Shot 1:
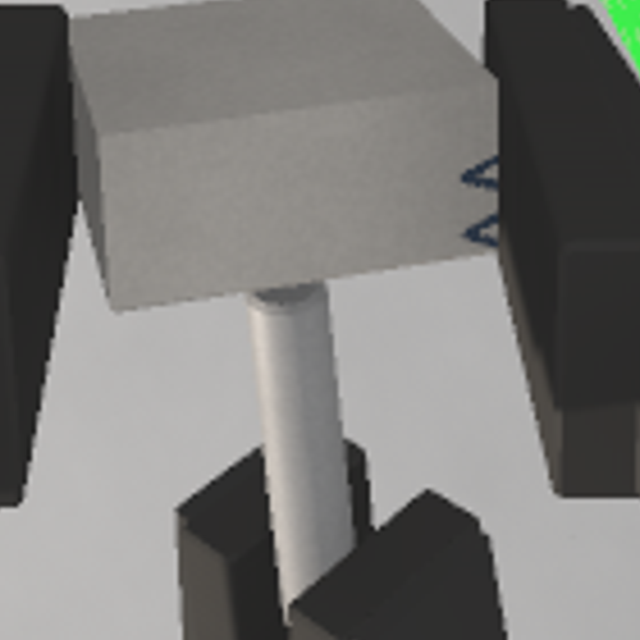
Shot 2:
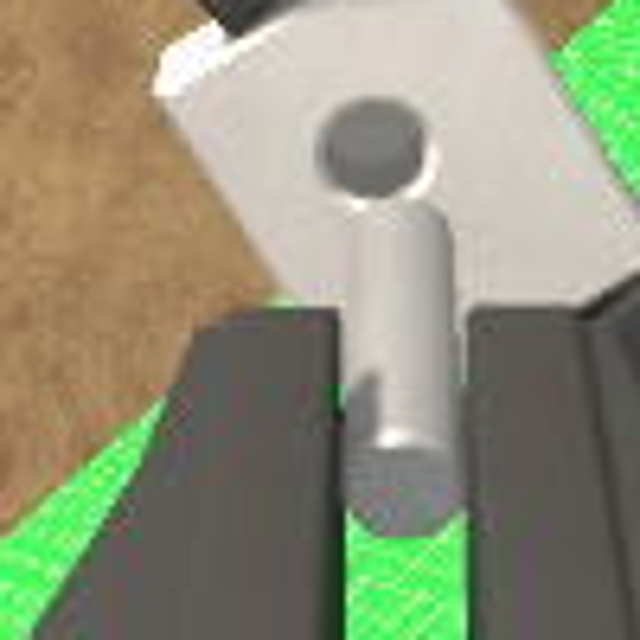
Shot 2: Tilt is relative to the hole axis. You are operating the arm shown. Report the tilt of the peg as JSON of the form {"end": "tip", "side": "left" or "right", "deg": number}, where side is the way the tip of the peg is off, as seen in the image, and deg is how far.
{"end": "tip", "side": "right", "deg": 2.5}
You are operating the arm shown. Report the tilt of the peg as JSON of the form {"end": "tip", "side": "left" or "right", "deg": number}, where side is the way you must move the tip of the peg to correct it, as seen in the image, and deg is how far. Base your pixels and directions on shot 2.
{"end": "tip", "side": "left", "deg": 2.5}
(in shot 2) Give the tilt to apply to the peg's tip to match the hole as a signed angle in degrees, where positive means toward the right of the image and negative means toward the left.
-2.5°
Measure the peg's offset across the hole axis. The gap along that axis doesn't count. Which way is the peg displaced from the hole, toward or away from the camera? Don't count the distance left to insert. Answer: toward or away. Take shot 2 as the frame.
away
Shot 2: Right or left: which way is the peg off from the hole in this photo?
It's off to the right.
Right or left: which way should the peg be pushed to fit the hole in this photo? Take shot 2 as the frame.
It should be pushed to the left.
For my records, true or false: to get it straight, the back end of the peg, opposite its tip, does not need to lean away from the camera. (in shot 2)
True
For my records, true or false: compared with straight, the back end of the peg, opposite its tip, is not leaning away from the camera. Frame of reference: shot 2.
False
